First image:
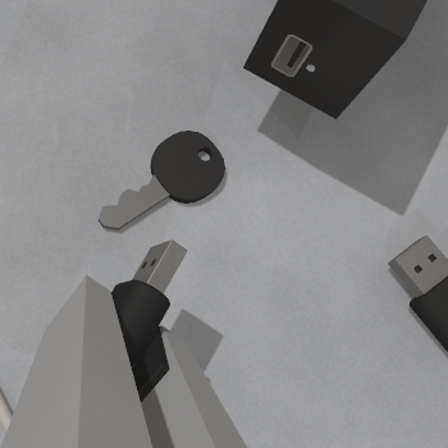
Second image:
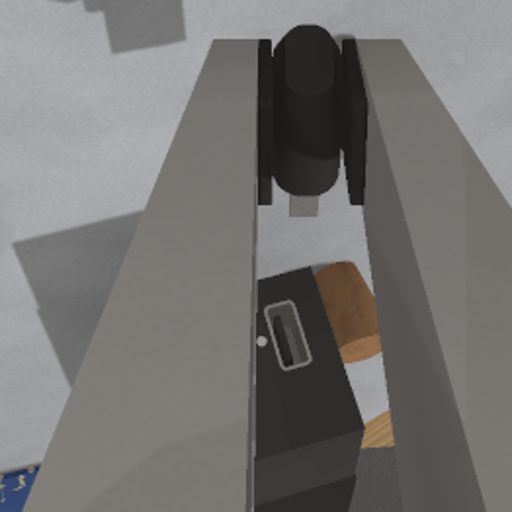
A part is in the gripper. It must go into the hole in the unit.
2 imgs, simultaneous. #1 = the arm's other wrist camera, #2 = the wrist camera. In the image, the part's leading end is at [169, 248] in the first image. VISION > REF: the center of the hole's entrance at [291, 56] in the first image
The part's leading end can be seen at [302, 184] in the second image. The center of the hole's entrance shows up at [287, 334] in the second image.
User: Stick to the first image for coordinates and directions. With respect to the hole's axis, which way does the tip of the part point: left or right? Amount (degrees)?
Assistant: 0.0°
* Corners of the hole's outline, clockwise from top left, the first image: [290, 35], [310, 46], [291, 75], [272, 65]
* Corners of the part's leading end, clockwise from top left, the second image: [288, 152], [315, 152], [317, 217], [289, 217]
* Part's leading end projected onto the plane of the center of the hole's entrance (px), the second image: [295, 321]
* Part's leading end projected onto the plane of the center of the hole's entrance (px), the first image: [279, 57]
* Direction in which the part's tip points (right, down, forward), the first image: [0.50, -0.84, 0.21]
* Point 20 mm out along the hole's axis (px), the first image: [253, 122]
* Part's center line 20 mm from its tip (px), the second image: [306, 116]
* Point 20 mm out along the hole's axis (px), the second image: [289, 293]

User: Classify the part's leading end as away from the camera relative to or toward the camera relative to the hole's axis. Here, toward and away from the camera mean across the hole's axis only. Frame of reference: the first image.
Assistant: Away

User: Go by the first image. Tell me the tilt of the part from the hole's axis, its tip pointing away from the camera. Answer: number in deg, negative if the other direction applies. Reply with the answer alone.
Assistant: 0.0

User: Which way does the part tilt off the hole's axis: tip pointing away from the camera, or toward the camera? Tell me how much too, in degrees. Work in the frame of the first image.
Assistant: 0.0°

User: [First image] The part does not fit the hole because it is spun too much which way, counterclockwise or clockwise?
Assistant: clockwise

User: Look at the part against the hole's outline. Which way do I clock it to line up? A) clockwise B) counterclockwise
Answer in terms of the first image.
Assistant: B
